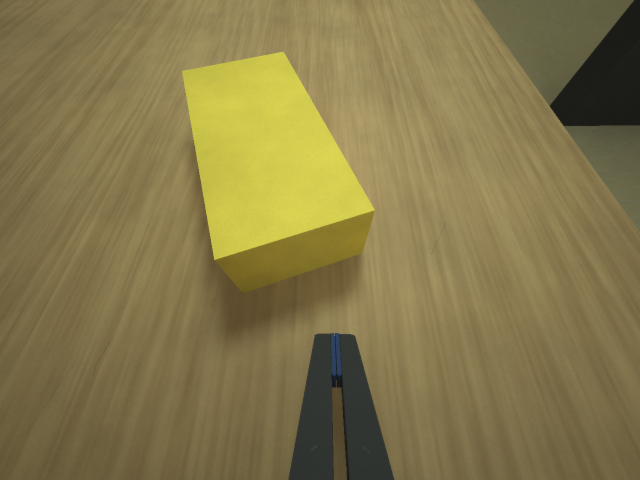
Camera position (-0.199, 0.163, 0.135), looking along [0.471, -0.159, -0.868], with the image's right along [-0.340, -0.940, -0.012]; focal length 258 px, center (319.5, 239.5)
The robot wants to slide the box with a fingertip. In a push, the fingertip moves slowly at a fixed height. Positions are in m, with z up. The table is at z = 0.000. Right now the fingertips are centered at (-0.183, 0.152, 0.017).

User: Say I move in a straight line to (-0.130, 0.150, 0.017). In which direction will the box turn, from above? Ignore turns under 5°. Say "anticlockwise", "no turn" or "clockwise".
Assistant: no turn

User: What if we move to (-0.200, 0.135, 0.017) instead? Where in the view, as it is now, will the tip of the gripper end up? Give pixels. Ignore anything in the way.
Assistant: (389, 364)
